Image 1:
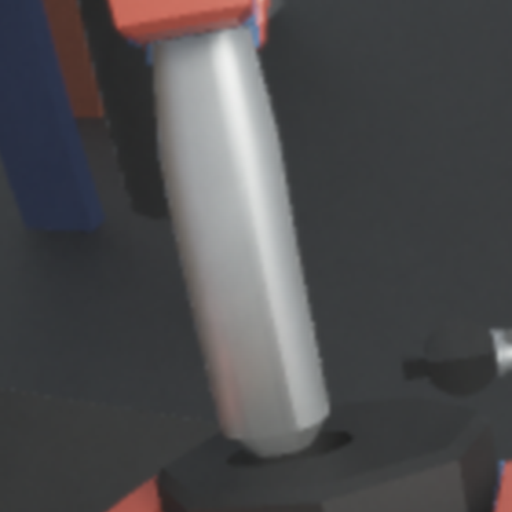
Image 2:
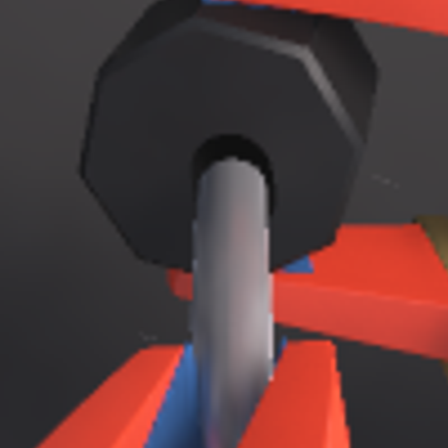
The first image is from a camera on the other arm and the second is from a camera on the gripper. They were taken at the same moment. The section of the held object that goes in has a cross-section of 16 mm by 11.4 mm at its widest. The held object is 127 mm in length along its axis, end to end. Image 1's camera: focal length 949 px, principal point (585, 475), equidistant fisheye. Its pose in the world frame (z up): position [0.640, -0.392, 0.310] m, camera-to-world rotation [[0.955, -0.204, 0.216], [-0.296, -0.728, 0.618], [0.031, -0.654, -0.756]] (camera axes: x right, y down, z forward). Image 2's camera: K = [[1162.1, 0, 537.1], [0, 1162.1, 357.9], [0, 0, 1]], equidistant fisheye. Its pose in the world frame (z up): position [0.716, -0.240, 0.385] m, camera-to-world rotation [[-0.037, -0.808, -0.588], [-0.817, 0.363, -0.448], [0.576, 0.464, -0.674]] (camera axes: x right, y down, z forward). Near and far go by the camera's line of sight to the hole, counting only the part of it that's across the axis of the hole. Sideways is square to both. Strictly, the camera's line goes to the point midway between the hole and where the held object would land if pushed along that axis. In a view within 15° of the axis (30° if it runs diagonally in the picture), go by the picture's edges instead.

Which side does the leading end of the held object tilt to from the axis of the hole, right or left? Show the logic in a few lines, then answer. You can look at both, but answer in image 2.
Leading end at (232, 191)
50 mm back along its center line: (232, 359)
If it were straight, that would be at (172, 355)
The difference has a component of 57.7 px right
At about 7.35 px/mm, that's 57.7 / 7.35 = 7.9 mm
Its rear end leans asin(7.9 / 50) = 9° that way, so its leading end points left
Final answer: Left
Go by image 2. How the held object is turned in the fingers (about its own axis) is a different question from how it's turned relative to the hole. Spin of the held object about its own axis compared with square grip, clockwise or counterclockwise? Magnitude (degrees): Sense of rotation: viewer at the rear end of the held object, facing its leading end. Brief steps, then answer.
Across its leading end, its midline runs from (212, 192) to (252, 191)
Square in the fingers, that would run from (212, 195) to (252, 188)
So it's rolled about 8° clockwise
Final answer: Clockwise, 8 degrees
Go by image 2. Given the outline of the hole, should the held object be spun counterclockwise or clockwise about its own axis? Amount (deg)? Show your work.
Across its leading end, its midline runs from (212, 192) to (252, 191)
Matched to the hole, that would run from (212, 195) to (252, 188)
So it's rolled about 8° clockwise
Final answer: Counterclockwise, 8 degrees
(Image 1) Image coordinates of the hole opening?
(289, 448)
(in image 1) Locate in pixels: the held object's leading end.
(281, 444)
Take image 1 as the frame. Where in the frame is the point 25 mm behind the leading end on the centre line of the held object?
(244, 278)
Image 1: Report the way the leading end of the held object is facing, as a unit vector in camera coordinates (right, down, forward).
[0.09, 0.88, 0.46]
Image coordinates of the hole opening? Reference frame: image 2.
(233, 184)
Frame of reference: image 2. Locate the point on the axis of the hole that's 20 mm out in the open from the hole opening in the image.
(212, 239)
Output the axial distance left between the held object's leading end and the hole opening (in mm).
0.7 mm
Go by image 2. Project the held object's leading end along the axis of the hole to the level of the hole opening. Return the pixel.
(233, 190)
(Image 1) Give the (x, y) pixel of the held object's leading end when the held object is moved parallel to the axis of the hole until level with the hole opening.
(282, 449)
